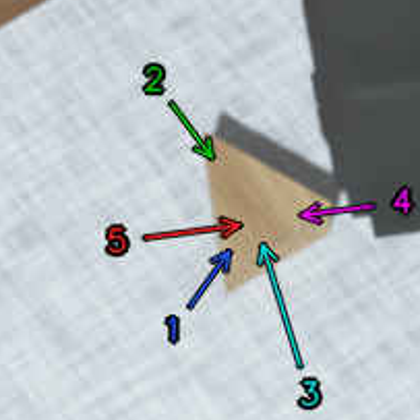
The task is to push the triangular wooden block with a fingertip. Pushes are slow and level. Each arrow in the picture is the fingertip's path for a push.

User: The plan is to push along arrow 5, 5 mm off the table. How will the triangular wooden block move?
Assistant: It slides along with almost no turn.
